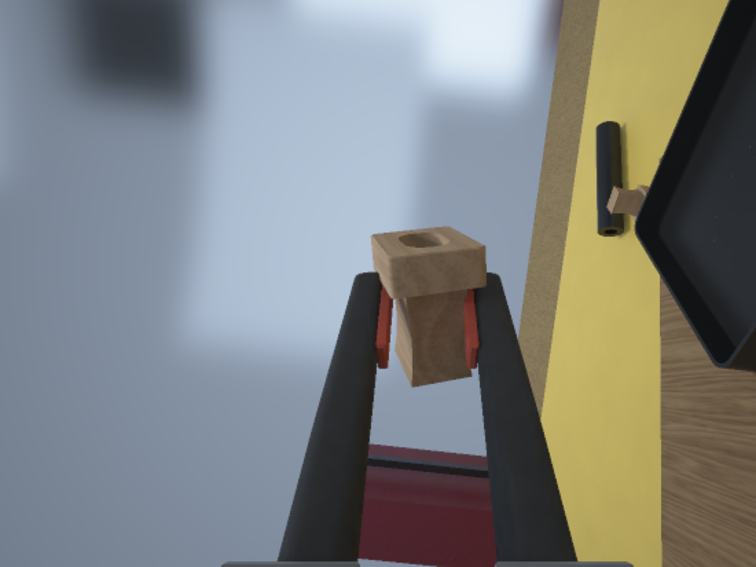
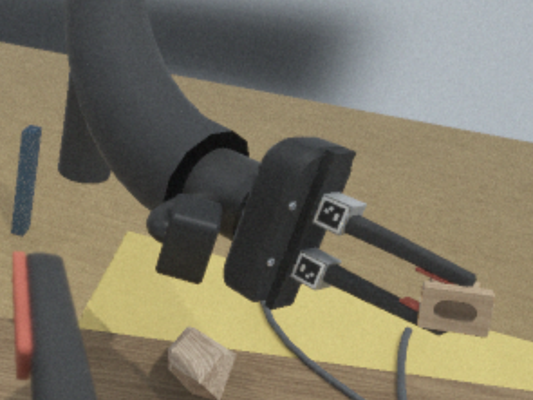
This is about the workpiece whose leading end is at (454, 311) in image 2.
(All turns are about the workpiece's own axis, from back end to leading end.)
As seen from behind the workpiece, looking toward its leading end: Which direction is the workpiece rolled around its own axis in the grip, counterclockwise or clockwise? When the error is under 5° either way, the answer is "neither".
Clockwise
